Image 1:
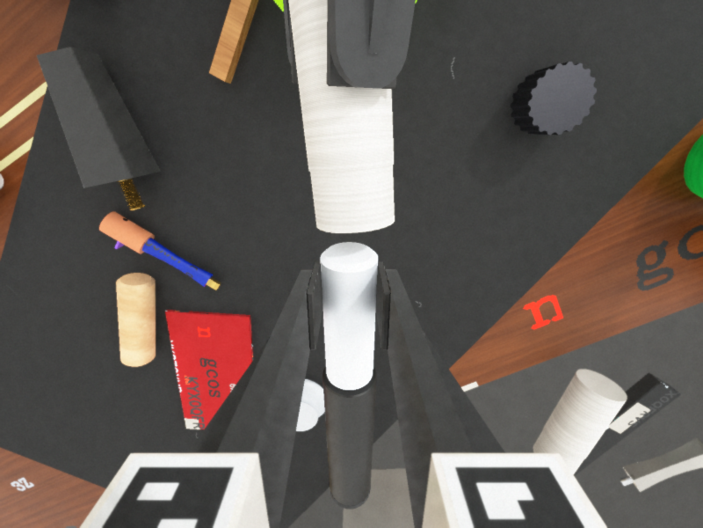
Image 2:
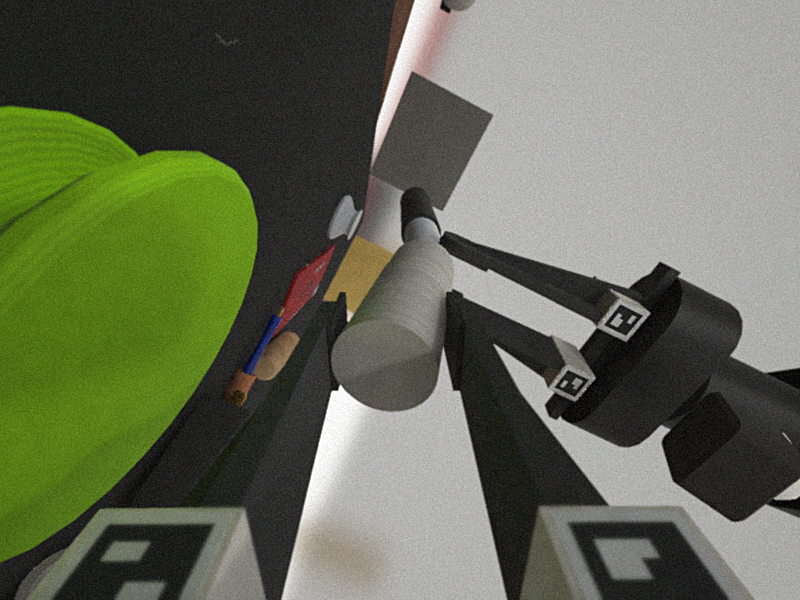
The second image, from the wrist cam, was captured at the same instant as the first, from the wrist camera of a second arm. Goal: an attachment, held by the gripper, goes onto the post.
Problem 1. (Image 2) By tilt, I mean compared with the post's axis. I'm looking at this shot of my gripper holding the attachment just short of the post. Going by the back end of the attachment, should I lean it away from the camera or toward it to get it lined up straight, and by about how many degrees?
Away from the camera, 2°
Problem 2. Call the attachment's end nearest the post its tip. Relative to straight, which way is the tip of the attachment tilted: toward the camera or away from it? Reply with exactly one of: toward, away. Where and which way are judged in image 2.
away
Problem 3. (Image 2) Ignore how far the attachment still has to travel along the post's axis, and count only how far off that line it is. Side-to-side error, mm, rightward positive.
-3 mm
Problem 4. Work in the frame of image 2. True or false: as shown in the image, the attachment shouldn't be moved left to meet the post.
True
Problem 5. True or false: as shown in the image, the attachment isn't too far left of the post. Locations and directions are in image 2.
False
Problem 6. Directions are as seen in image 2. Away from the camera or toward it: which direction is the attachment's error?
Toward the camera.
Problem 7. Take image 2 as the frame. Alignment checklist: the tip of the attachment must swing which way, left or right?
left
